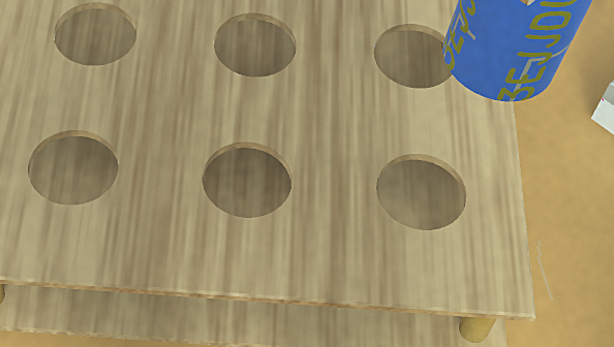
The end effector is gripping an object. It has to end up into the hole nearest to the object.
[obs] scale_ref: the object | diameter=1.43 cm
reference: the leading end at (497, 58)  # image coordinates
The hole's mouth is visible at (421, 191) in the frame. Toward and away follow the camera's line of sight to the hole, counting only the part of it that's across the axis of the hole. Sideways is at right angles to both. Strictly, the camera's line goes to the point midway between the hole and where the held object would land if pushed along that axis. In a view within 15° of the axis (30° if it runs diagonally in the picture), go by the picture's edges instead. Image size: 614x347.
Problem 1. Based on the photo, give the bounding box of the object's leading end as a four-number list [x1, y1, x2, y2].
[442, 16, 553, 103]
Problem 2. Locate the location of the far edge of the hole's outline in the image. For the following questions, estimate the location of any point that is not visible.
(434, 156)
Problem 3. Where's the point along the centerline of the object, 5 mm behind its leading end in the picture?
(509, 32)
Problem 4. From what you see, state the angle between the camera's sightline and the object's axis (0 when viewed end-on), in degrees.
43.4
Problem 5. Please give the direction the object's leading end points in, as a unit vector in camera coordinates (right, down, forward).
[-0.07, 0.56, 0.82]
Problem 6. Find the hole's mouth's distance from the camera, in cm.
18.5 cm
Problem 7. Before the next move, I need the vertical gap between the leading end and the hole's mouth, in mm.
45.3
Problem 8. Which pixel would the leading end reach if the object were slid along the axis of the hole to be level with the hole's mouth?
(429, 235)
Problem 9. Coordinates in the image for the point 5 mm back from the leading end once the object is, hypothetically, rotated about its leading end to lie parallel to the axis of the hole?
(507, 33)
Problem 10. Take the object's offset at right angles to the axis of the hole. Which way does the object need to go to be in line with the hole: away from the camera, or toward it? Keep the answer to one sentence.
It needs to go away from the camera.
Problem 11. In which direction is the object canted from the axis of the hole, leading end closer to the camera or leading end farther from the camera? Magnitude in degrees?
1.7° closer
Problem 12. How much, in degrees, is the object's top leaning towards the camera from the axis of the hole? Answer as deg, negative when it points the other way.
-1.7
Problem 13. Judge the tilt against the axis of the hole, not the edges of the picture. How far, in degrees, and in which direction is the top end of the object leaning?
1.7° to the right
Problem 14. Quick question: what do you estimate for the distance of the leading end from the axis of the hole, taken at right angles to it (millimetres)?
8.5
